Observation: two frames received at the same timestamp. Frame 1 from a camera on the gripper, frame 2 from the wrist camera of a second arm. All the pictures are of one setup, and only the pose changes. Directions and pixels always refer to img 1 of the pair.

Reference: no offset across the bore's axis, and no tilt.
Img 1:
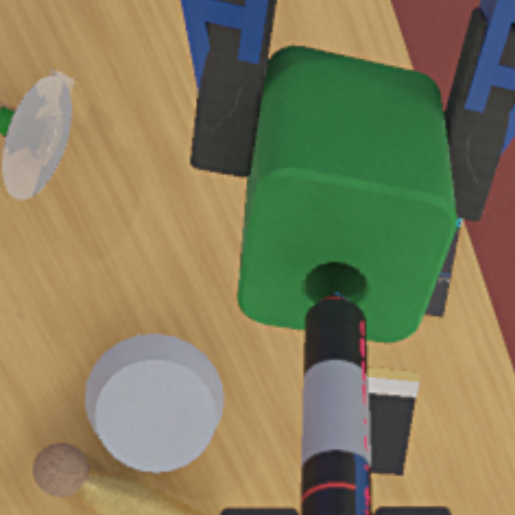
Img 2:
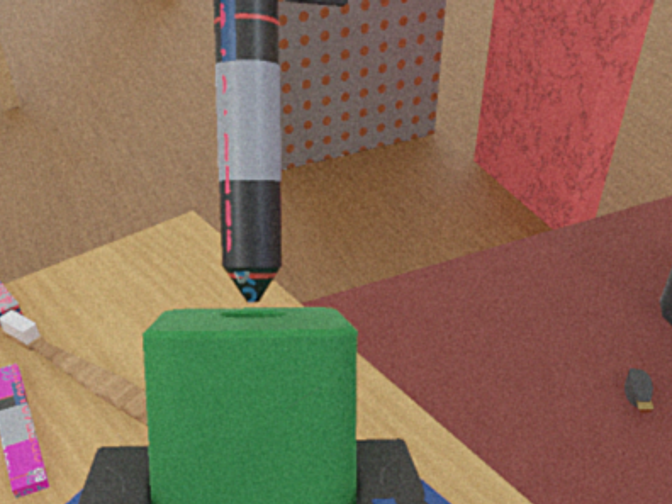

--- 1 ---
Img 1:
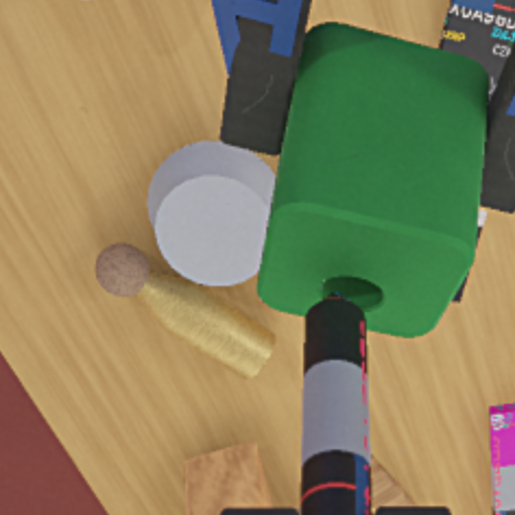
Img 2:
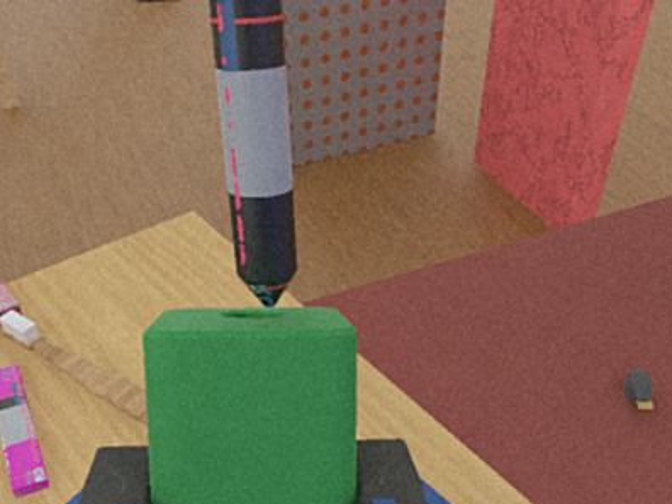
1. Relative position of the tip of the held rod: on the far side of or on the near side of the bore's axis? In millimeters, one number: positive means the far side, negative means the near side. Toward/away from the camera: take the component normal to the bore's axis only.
-1.3
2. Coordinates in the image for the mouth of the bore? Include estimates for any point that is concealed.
(351,295)
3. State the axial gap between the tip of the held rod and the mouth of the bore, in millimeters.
1.5 mm

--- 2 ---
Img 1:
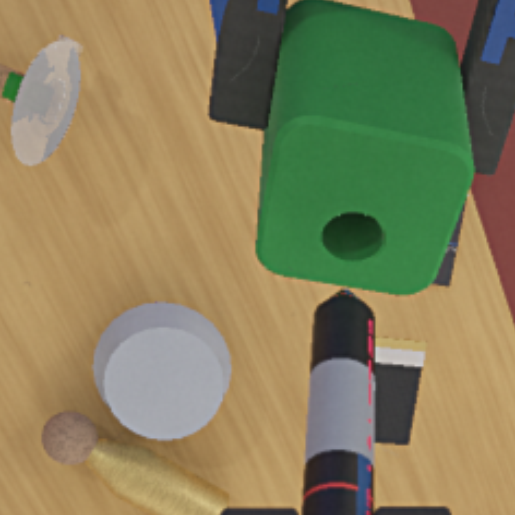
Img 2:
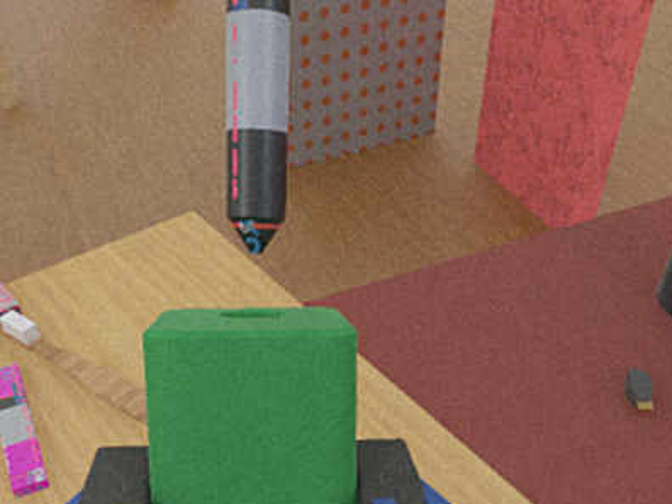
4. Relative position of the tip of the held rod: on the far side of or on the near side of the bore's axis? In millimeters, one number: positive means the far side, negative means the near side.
2.7
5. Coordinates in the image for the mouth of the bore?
(352,239)
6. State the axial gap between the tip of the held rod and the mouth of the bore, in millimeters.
8.7 mm

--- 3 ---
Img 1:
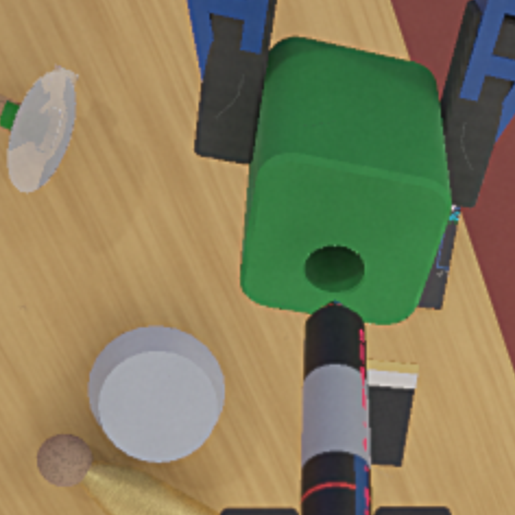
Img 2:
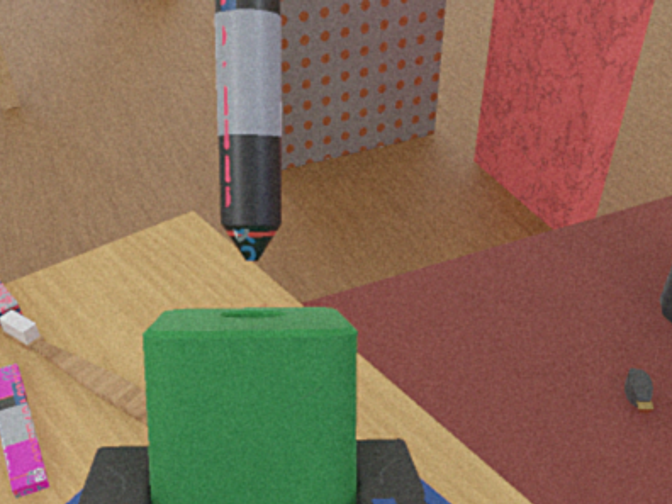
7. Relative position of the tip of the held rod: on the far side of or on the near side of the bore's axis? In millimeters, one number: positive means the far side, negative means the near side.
-0.1
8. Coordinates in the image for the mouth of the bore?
(334,271)
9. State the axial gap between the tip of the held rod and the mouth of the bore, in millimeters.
7.7 mm

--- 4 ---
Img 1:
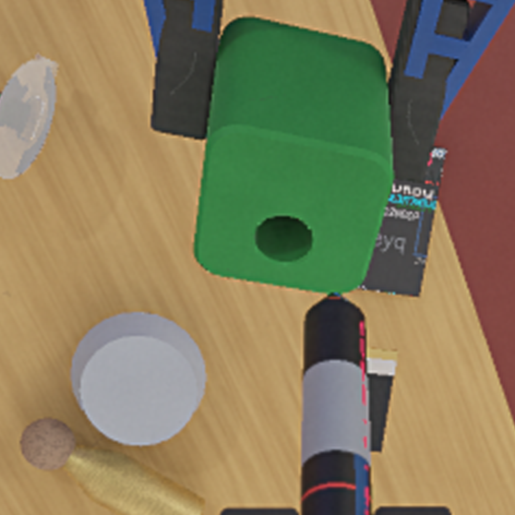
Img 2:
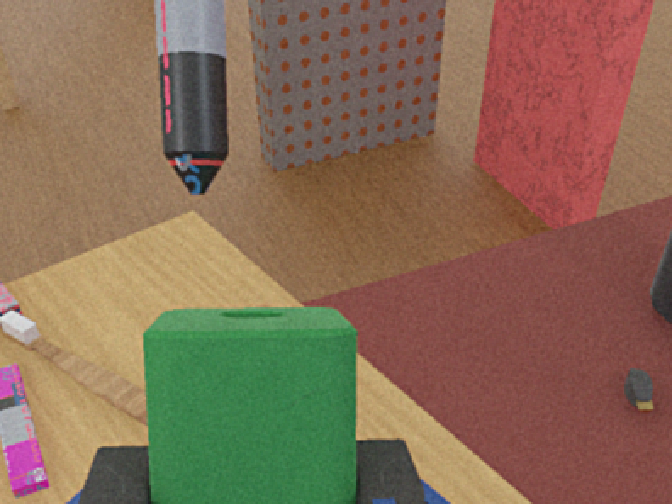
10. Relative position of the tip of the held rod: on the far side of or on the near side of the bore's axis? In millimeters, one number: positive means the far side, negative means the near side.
-3.8
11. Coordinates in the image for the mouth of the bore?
(283,241)
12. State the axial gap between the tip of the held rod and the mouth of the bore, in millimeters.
16.8 mm
